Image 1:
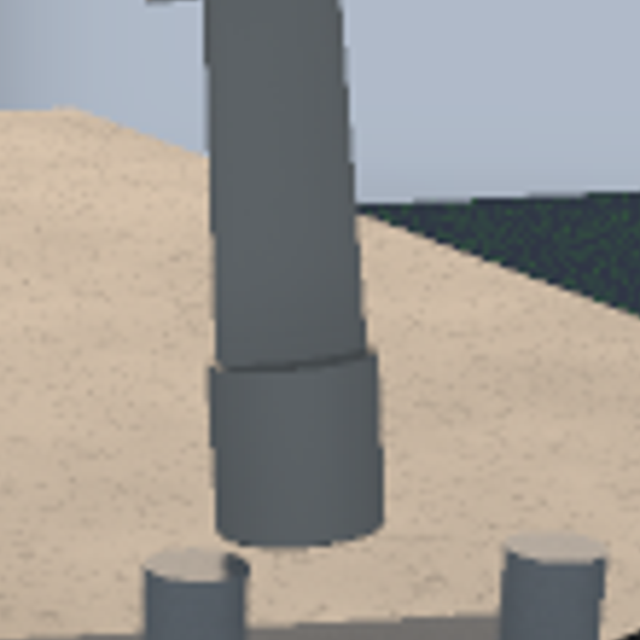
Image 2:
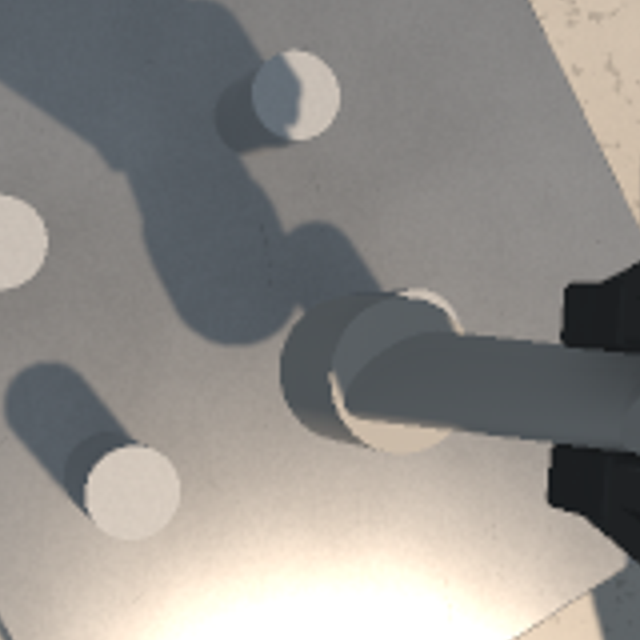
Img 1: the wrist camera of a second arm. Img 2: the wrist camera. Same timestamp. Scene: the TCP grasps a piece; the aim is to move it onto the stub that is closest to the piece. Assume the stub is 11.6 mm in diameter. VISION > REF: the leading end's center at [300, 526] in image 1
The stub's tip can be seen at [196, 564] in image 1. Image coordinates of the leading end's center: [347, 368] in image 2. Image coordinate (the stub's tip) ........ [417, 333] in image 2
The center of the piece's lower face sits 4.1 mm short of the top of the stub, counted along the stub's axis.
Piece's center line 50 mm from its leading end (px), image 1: [274, 47]
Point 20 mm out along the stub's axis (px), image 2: [465, 334]
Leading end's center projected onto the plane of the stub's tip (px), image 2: [339, 367]
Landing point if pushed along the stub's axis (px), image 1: [299, 562]
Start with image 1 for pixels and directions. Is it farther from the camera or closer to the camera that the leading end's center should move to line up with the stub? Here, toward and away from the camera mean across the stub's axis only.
Closer
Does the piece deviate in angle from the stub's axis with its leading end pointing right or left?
Right
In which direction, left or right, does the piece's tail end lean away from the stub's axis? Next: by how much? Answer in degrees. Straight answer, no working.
Left, 6°
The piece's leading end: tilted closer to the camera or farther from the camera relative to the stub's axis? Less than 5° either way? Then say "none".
none
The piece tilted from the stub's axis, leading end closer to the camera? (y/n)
Yes
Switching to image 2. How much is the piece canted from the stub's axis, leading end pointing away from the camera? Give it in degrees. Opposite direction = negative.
-6
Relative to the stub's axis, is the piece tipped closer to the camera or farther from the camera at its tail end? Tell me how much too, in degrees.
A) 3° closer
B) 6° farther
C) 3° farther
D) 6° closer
B
